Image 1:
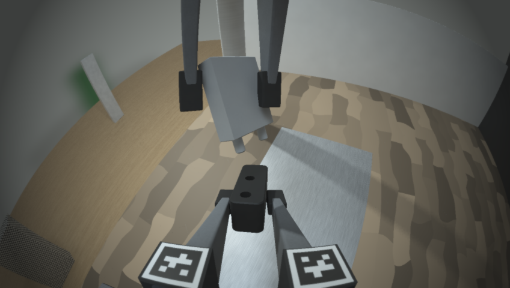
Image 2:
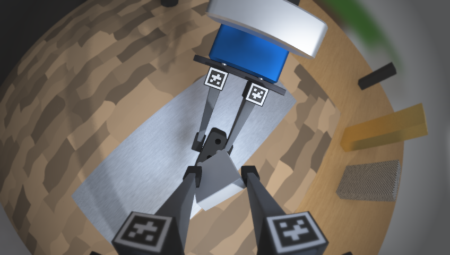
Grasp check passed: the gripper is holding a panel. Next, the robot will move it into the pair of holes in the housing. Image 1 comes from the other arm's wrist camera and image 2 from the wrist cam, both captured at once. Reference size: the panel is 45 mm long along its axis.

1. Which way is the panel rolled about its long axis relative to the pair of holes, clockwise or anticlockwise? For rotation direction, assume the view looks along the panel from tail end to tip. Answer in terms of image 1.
clockwise

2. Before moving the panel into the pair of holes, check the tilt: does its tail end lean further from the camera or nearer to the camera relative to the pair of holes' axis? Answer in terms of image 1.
further

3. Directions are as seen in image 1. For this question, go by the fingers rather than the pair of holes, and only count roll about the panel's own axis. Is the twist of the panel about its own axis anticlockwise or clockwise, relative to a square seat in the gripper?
anticlockwise

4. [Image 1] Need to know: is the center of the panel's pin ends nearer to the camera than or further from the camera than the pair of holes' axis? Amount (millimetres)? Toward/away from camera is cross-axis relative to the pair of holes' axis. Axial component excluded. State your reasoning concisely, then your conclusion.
Image 1: tip at (253,145), pair of holes at (248,185)
Image 2: tip at (209,158), pair of holes at (213,149)
Let g be the gap along the axis, d the offset away from image 1's camera, and s the offset to the right in image 1
s ≈ 3.0 mm
In image 1 it looks 20.4 mm out along the axis: 0.87 g + 0.49 d - 0.01 s = 20.4
In image 2 it looks 7.3 mm out along the axis: 0.34 g + 0.92 d - 0.19 s = 7.3
Solving: g = 23.6 mm, d = -0.2 mm
Answer: nearer, 0.2 mm

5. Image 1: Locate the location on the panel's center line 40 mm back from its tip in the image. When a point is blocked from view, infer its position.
(231,69)

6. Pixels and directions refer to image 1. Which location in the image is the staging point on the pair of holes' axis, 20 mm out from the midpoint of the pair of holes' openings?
(247,151)

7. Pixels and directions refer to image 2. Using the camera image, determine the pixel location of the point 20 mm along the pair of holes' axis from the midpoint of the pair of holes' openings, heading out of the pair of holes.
(212,157)

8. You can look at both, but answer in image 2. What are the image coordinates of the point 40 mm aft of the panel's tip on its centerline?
(219,190)

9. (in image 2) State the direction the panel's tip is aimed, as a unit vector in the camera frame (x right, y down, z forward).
[-0.24, -0.38, 0.89]

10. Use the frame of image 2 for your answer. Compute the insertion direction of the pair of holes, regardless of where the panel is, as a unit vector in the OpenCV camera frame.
[-0.02, -0.24, 0.97]

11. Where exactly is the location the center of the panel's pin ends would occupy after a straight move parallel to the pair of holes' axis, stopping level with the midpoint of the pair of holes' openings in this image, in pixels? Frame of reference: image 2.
(210,148)

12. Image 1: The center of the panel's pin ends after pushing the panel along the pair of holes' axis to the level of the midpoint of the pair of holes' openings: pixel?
(253,185)

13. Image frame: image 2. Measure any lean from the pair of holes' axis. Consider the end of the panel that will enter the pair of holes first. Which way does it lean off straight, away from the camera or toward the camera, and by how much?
Toward the camera, 7°
